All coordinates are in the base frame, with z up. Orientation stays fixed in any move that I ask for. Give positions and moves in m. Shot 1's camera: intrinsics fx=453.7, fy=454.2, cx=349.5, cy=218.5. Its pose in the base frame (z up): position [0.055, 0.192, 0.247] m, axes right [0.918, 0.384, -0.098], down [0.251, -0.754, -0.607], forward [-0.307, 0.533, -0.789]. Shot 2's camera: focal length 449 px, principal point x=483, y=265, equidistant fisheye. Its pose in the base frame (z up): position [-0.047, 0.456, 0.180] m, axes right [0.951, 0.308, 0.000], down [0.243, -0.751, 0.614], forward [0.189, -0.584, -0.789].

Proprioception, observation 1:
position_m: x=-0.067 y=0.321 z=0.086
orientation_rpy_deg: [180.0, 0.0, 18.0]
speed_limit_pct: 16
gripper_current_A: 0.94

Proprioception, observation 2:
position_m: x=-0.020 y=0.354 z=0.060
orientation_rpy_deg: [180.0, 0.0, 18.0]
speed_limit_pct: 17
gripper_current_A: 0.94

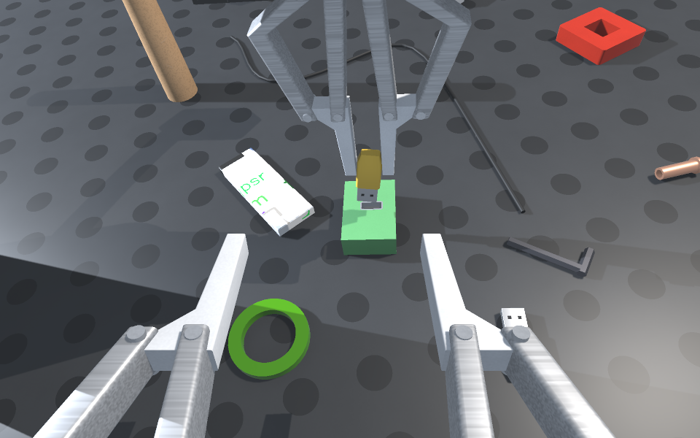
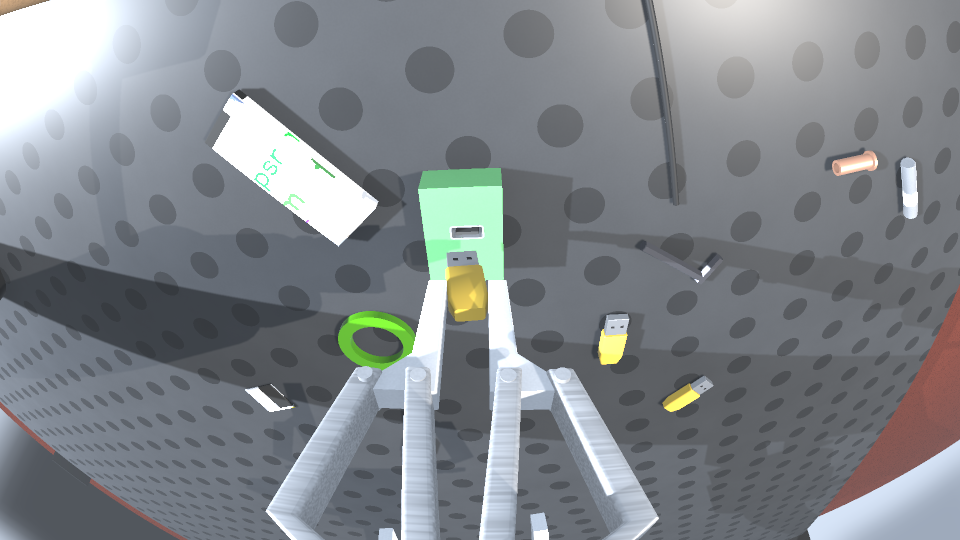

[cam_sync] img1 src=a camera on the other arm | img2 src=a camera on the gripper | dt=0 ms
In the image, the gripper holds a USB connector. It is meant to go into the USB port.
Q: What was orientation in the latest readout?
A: [180.0, 0.0, 18.0]
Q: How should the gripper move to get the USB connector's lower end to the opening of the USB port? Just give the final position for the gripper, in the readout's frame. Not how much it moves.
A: x=-0.019 y=0.358 z=0.049
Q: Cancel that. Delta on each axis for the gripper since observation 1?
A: x=0.047 y=0.033 z=-0.026
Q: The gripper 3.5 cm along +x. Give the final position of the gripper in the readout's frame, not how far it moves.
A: x=0.015 y=0.354 z=0.060
